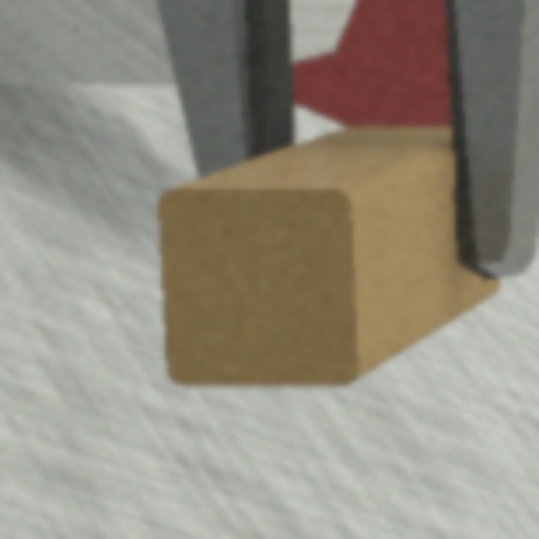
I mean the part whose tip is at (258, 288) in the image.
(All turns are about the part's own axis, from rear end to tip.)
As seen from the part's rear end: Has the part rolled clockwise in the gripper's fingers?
no
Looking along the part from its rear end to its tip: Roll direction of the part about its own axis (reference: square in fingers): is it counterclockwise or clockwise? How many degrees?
counterclockwise, 8.3°
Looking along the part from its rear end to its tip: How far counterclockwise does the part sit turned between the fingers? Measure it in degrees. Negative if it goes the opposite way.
8.3
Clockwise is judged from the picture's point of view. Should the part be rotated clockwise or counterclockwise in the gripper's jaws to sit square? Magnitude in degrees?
counterclockwise, 8.3°
